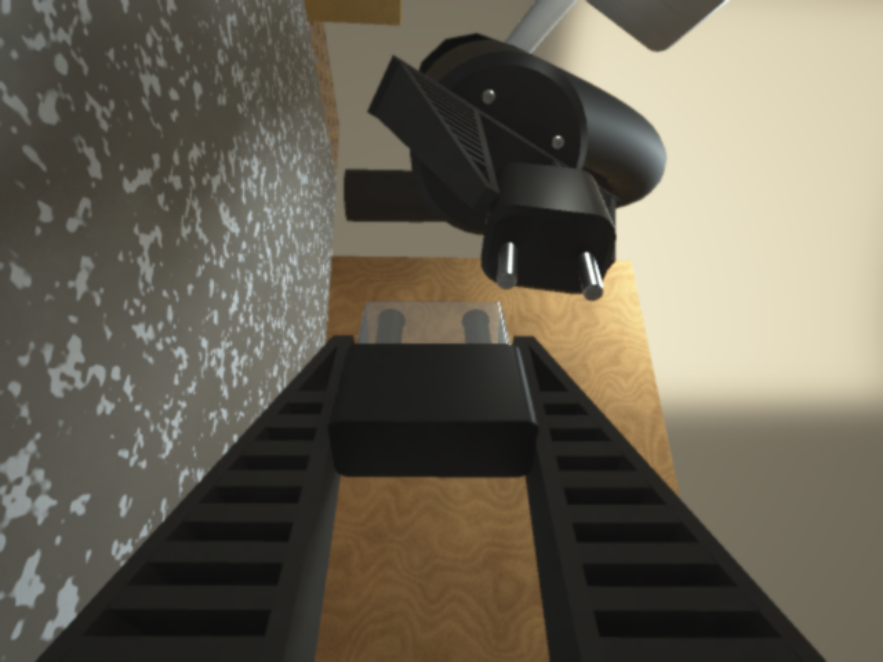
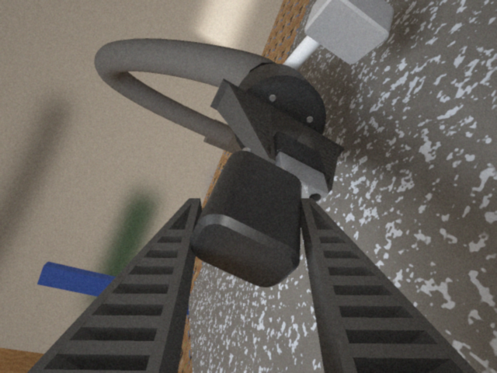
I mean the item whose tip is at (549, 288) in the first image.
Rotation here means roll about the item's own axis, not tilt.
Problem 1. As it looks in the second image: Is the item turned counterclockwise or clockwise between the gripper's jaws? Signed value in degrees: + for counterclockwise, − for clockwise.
-27
